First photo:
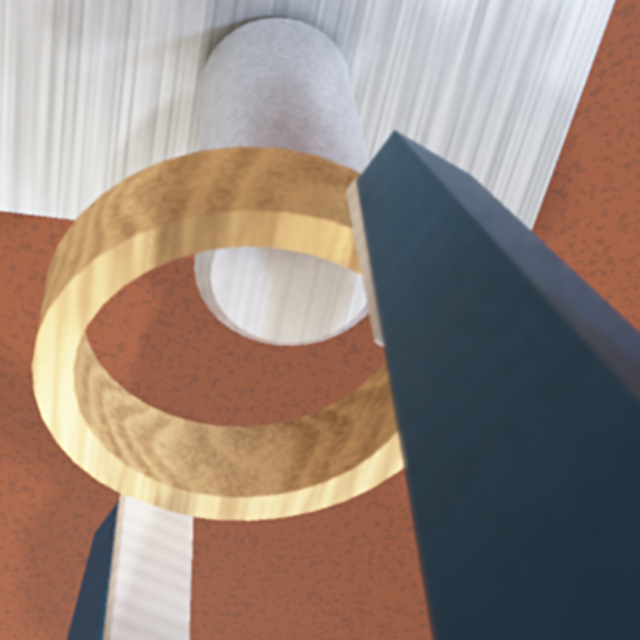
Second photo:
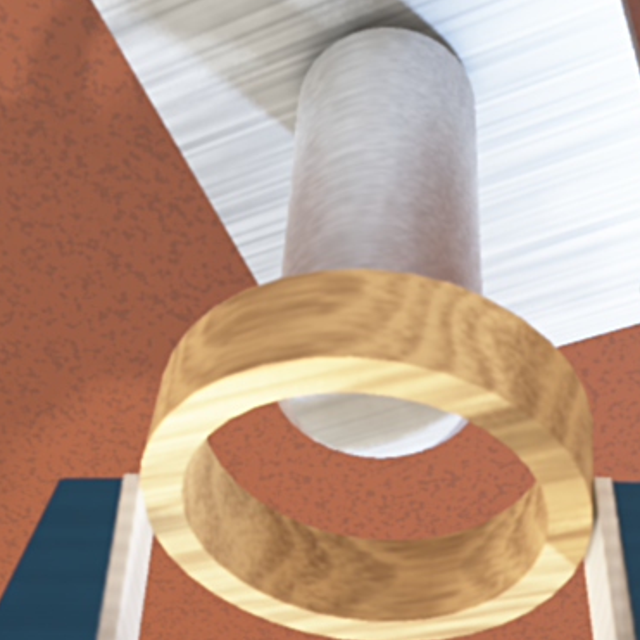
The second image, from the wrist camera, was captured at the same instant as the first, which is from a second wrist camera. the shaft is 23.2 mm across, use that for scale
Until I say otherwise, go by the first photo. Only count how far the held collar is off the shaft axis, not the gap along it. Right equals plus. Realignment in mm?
5.8 mm

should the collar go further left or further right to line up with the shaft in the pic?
further right

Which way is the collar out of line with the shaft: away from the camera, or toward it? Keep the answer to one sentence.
It is out of line toward the camera.

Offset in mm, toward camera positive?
3.9 mm

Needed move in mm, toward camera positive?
-3.9 mm

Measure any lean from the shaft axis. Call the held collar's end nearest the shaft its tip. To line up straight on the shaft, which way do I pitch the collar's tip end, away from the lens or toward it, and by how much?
Away from the lens, 5°

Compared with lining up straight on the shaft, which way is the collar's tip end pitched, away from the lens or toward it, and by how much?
Toward the lens, 5°

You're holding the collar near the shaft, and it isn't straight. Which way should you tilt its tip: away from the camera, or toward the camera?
away
